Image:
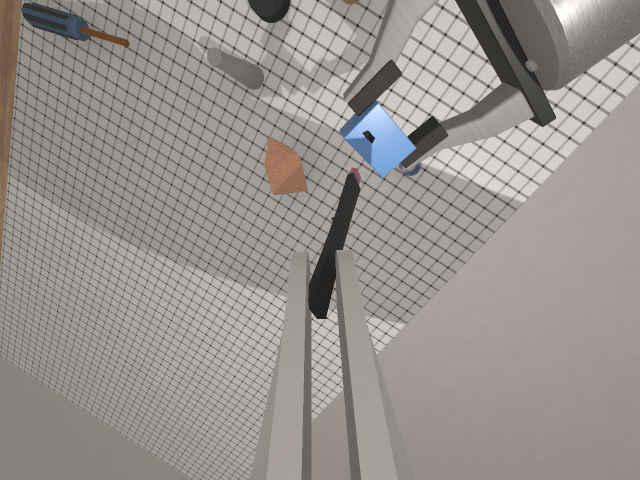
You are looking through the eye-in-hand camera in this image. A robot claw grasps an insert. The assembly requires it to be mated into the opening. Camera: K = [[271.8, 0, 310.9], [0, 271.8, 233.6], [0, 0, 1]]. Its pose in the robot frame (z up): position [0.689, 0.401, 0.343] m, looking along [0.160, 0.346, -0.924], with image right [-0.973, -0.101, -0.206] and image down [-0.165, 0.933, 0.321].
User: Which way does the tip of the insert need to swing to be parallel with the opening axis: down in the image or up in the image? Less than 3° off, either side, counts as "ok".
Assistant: down

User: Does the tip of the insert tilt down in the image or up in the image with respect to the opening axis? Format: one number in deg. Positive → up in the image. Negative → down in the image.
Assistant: 9

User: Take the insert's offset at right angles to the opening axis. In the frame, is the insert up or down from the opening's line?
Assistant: It's down from the line in the frame.

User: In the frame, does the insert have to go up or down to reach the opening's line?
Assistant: It has to go up in the frame.

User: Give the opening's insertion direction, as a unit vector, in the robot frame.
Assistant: [0.27, -0.24, -0.93]

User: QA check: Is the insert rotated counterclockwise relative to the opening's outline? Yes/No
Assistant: No

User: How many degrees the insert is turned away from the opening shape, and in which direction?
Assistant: 20° clockwise

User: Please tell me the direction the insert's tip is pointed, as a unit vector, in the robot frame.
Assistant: [-0.05, -0.41, -0.91]

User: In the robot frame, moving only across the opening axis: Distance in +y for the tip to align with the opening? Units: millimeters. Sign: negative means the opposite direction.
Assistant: -9.5

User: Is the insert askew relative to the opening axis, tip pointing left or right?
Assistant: right

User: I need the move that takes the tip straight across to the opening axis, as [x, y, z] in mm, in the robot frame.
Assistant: [-8.7, -9.5, -0.1]

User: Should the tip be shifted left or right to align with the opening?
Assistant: right

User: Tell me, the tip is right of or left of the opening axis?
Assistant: left

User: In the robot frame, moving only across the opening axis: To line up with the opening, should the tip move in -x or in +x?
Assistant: -x

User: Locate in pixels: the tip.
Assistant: x=356, y=173

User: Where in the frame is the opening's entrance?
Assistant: x=369, y=136

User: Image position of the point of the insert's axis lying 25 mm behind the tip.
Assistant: x=345, y=209

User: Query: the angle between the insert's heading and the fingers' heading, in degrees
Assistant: 16°

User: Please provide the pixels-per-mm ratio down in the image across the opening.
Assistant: 2.2

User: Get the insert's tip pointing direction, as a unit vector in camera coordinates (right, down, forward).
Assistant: [0.27, -0.67, 0.69]

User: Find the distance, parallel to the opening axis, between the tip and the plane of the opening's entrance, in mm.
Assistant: 23.5 mm

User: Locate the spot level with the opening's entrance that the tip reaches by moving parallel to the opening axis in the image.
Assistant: x=347, y=155
